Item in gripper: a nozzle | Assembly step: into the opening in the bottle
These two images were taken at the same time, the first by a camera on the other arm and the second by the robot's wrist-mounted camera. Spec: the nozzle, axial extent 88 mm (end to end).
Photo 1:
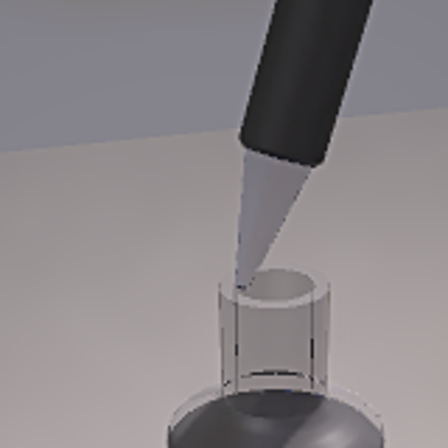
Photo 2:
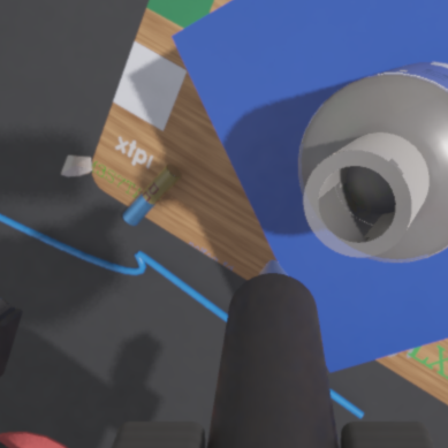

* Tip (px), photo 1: [241, 287]
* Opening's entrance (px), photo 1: [274, 284]
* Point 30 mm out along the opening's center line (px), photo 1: [273, 130]
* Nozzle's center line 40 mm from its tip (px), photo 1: [309, 52]
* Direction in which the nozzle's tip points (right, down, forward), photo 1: [-0.26, 0.90, 0.35]
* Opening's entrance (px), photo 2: [356, 204]
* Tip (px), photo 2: [272, 265]
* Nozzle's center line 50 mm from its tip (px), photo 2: [272, 397]
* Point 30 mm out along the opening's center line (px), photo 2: [311, 249]
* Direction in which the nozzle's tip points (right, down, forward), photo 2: [0.00, -0.27, 0.96]
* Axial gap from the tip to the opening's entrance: 7.5 mm
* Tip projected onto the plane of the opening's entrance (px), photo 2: [285, 254]
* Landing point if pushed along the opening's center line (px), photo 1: [242, 325]

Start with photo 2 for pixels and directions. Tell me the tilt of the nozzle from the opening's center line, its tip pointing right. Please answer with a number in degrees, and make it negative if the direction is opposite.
-20

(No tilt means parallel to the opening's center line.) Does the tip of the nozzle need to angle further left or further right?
Further right

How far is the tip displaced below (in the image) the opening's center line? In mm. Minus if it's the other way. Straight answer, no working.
12.1

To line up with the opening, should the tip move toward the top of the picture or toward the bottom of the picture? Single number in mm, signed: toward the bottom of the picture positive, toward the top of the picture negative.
-12.1

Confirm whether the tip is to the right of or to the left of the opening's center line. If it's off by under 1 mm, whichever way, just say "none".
Left

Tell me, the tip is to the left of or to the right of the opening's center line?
Left

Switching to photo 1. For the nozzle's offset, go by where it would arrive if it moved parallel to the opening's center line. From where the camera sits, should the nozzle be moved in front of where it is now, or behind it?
behind

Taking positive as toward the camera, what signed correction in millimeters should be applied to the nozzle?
-18.2 mm
